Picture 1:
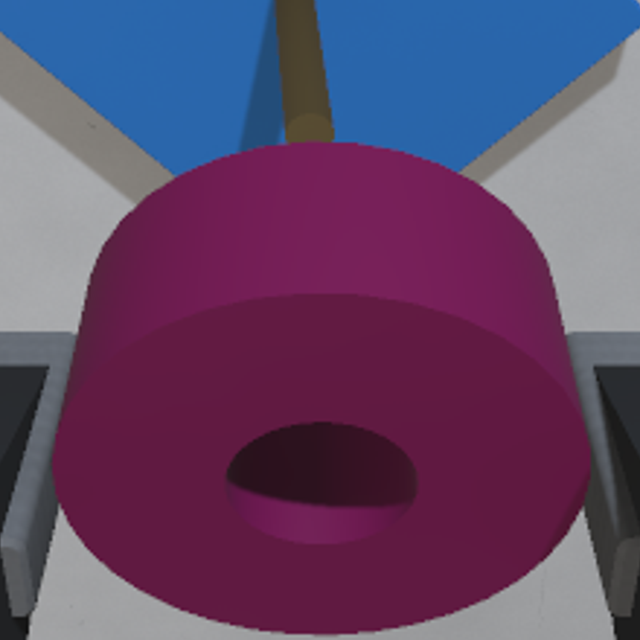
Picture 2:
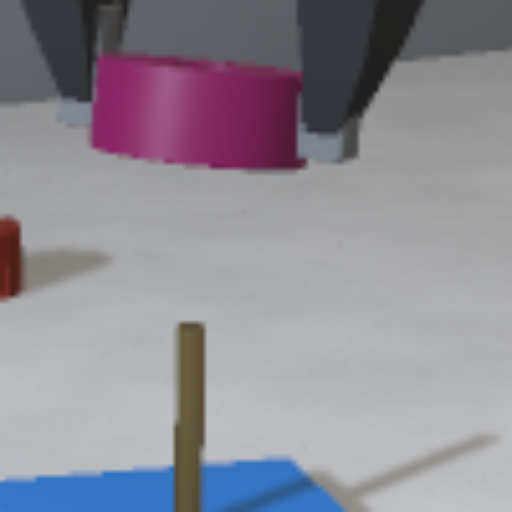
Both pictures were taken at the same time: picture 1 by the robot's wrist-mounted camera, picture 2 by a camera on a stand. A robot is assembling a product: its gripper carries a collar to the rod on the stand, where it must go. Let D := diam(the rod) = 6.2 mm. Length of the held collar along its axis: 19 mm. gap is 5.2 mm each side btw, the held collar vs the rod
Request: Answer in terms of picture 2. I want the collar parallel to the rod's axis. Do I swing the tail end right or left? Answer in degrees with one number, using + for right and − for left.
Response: -6
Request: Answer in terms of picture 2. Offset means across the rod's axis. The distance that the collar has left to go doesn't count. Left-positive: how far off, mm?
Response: -1 mm
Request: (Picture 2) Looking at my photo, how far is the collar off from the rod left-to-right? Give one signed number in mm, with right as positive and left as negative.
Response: +1 mm
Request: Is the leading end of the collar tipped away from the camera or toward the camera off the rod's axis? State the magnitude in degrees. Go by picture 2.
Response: toward, 5°
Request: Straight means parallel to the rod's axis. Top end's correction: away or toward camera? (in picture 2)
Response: toward
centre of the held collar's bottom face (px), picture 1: (321, 325)
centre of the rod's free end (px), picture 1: (309, 135)
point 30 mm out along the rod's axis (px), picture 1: (326, 279)
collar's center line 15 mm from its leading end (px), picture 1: (321, 448)
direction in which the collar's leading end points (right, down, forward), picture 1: [0.00, -0.59, 0.81]
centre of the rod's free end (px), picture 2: (190, 326)
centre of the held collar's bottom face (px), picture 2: (196, 155)
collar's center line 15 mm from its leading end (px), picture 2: (205, 84)
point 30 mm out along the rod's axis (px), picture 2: (191, 189)
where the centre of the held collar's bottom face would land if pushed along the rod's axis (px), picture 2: (194, 326)
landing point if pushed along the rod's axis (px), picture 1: (301, 135)
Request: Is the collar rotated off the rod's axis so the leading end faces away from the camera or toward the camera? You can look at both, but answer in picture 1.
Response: toward
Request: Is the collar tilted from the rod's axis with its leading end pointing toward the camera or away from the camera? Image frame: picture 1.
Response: toward
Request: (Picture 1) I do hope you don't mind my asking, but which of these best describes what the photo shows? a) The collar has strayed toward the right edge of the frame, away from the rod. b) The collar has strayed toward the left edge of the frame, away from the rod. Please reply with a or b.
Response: b
